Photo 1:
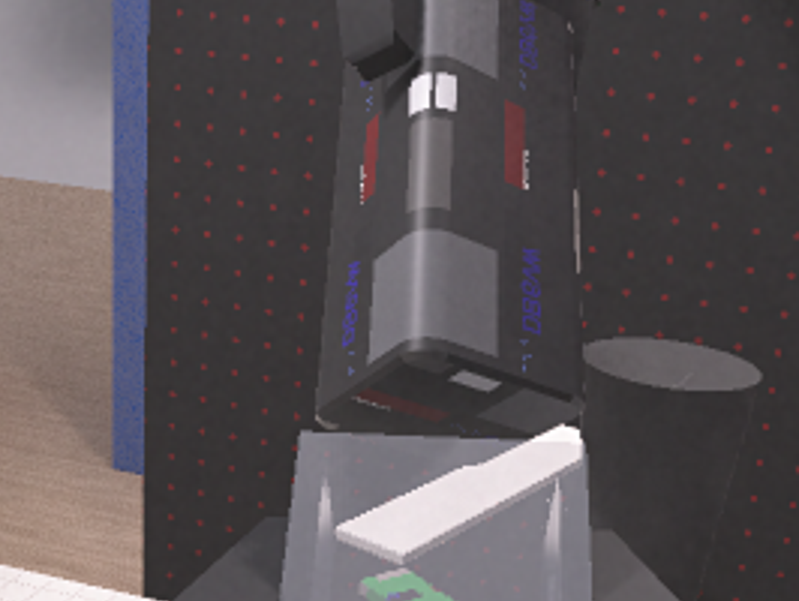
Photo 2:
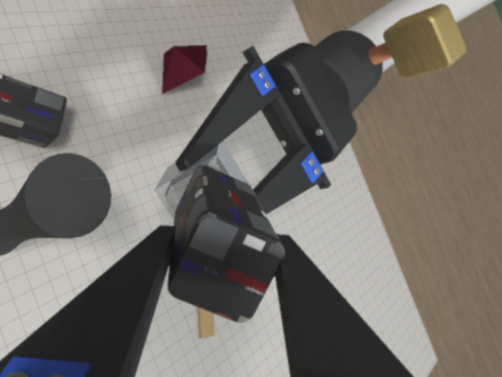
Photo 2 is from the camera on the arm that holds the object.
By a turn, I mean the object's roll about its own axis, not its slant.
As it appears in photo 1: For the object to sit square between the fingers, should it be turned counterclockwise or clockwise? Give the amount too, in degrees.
Clockwise, 21.7 degrees
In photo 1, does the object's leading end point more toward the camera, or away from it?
Toward
